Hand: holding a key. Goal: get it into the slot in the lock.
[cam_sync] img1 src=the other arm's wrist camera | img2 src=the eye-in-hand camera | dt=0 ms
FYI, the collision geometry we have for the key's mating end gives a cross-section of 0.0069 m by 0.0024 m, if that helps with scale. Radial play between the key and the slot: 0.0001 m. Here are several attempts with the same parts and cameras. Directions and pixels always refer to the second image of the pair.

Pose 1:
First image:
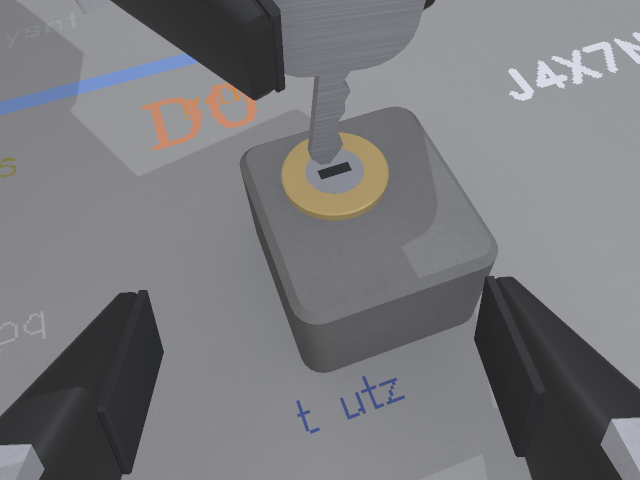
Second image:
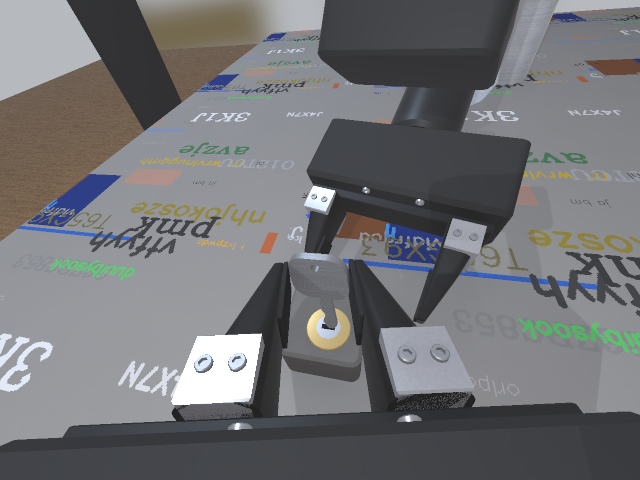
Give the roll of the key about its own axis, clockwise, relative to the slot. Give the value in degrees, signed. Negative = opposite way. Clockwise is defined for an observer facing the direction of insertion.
3

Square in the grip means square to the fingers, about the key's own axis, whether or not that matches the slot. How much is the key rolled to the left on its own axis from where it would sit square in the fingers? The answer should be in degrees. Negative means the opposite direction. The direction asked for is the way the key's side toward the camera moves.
17

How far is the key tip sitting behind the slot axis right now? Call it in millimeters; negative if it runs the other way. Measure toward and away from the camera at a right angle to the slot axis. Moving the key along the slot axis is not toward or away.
-1.4

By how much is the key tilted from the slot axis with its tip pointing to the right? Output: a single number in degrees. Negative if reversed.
4

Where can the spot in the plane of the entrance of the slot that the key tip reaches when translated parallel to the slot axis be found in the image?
(332, 328)

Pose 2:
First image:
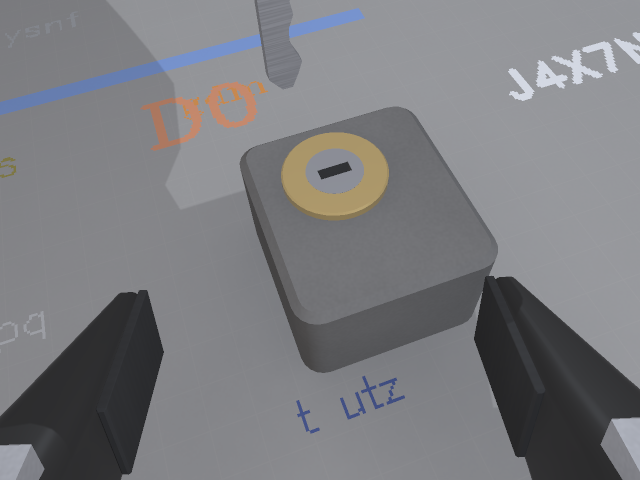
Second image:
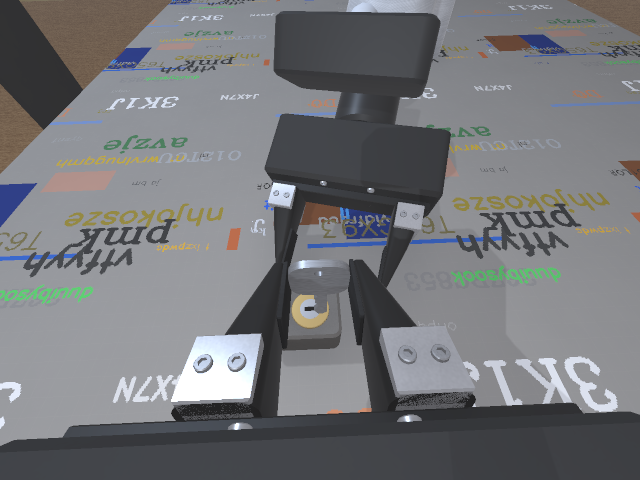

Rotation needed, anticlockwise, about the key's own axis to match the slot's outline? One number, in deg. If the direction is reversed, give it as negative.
0

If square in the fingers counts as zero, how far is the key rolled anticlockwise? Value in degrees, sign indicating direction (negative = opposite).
0

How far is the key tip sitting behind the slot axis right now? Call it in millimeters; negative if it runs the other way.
-9.4

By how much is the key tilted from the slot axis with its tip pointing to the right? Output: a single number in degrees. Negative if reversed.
0

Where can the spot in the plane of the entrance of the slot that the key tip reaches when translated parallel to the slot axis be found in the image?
(320, 322)

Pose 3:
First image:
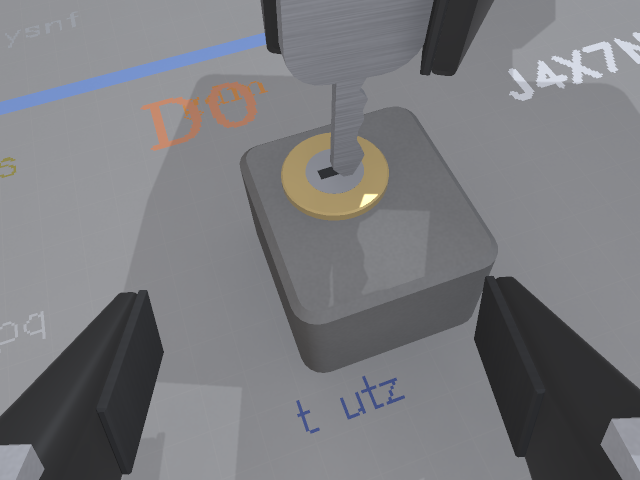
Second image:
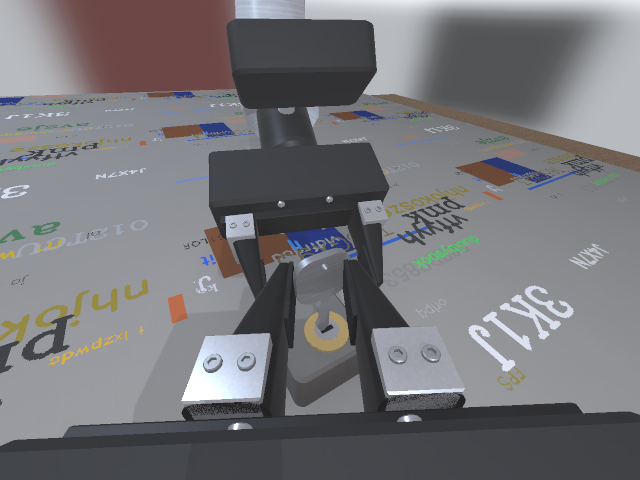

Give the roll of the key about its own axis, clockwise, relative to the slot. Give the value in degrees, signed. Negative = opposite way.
3

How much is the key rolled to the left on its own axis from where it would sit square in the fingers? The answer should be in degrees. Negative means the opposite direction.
-25

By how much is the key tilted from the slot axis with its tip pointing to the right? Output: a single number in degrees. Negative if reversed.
2

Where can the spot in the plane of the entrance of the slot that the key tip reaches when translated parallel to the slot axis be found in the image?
(321, 328)

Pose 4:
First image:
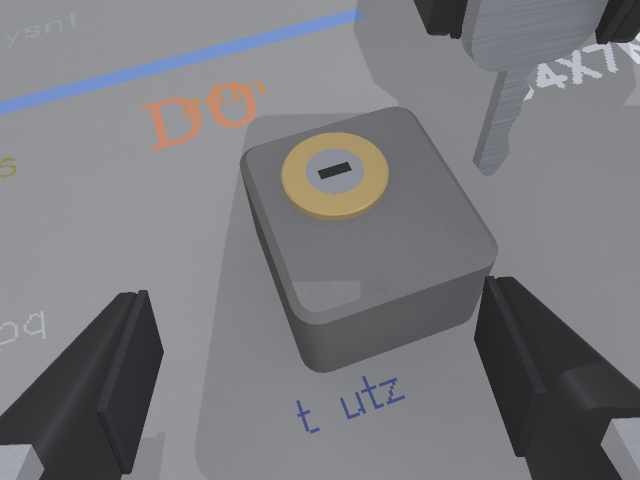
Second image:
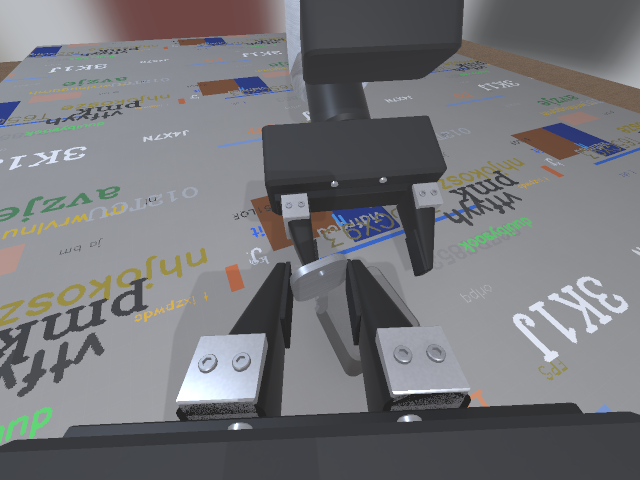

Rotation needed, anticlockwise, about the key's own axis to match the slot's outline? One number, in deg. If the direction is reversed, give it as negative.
0

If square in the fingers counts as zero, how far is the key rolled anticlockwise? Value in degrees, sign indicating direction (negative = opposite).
23

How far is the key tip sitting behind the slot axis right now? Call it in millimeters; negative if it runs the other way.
-9.6

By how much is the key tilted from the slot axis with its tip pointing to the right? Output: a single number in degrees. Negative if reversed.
0

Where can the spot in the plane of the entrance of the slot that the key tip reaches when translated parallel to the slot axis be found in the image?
(321, 312)

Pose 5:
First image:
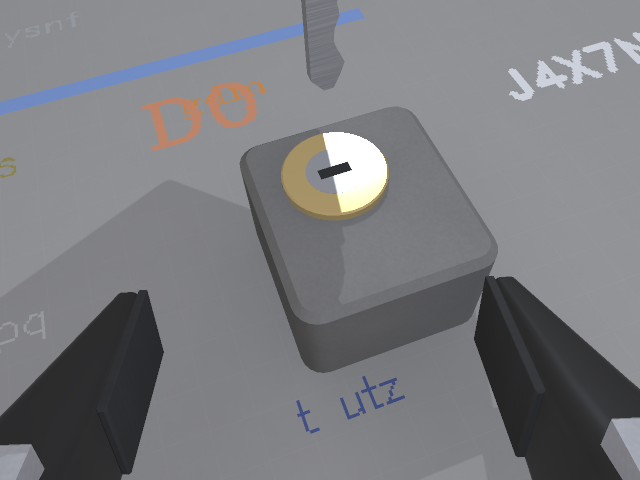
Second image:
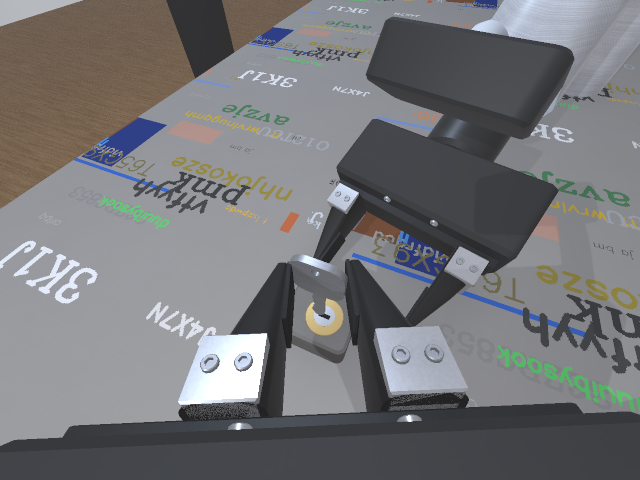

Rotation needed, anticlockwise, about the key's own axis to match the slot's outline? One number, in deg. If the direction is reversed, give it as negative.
0

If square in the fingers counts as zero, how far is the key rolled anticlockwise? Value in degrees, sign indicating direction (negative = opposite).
-25

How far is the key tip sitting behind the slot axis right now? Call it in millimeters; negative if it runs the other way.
-4.7

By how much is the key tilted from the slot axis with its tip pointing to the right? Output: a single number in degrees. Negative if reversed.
0

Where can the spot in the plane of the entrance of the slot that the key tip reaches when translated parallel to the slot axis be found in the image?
(319, 323)

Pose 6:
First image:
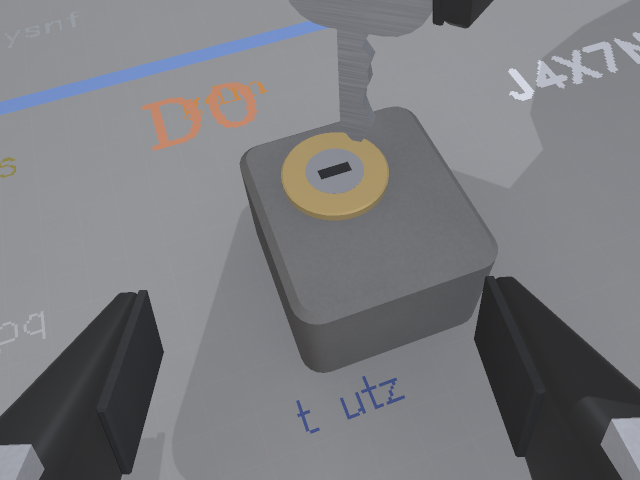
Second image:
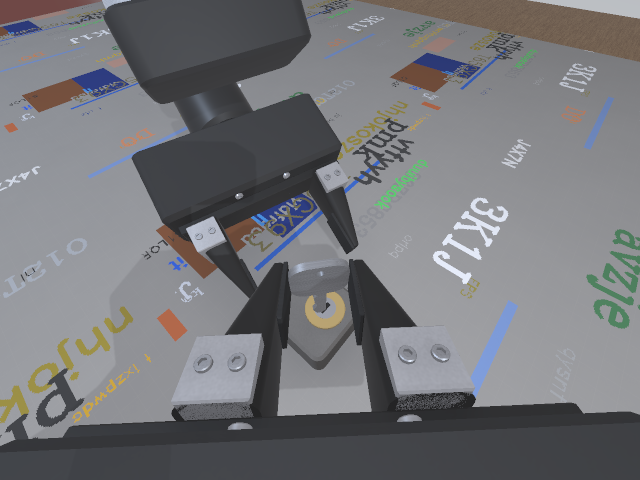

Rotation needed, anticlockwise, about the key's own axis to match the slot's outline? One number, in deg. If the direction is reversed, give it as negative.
39

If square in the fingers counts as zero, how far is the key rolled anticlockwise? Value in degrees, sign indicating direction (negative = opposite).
8

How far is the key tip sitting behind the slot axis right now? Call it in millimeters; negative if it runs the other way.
-4.4

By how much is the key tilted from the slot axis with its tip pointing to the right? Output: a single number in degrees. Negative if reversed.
-1

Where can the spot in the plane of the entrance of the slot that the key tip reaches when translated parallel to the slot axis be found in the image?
(319, 315)
